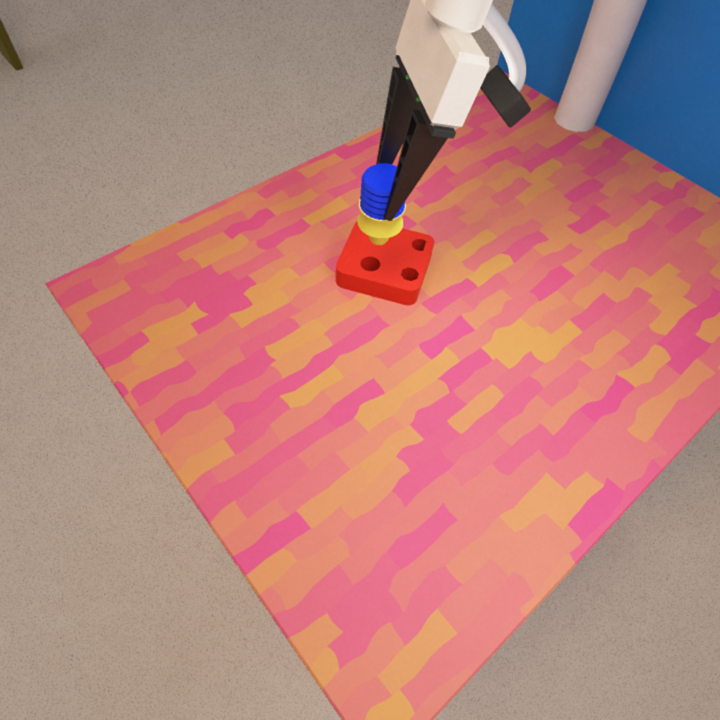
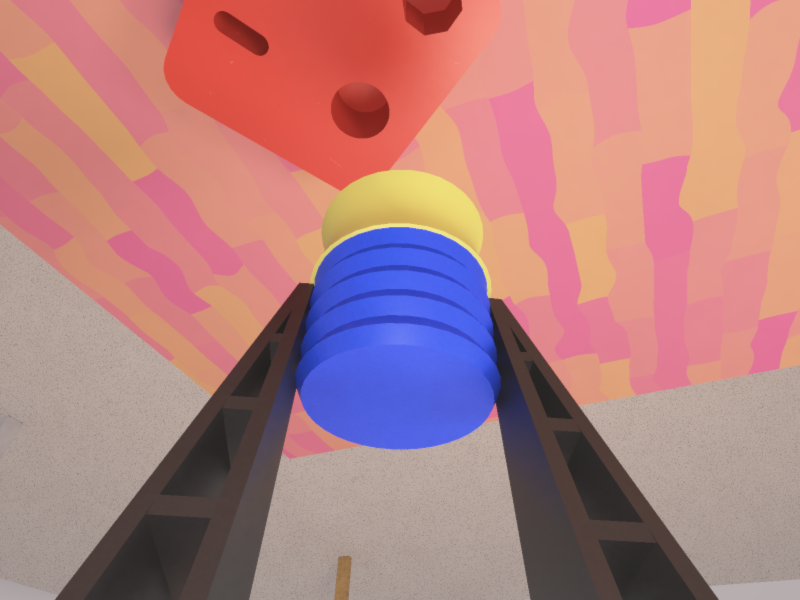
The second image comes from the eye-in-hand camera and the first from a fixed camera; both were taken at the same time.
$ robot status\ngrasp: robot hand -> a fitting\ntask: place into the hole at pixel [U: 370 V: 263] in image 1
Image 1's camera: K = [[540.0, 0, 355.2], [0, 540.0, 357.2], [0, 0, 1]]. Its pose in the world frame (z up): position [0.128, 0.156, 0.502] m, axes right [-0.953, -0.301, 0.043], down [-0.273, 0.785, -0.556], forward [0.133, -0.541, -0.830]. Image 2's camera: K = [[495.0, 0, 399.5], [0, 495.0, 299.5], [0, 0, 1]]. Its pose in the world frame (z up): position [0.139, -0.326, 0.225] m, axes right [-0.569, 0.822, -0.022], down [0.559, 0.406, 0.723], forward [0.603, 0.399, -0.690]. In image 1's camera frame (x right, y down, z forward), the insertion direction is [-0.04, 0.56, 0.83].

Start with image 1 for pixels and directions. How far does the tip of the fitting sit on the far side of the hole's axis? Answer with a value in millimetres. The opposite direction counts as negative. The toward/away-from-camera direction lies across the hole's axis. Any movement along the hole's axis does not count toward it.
-17.7
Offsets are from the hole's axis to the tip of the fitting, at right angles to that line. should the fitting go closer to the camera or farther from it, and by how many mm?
farther from the camera, 17.7 mm
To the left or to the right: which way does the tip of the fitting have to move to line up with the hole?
Left
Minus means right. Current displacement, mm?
-6.7 mm
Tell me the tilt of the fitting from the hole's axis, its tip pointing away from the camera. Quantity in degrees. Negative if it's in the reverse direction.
0.0
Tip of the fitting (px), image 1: (378, 239)
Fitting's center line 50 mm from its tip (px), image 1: (382, 203)
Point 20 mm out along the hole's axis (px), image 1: (371, 251)
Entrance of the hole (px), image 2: (360, 111)
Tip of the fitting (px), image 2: (403, 192)
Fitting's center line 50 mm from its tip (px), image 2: (400, 300)
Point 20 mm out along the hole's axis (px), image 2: (356, 135)
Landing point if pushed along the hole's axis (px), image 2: (405, 113)
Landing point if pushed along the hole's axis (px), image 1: (374, 275)
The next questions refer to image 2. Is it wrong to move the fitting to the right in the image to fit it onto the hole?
Yes
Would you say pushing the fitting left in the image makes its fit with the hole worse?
No
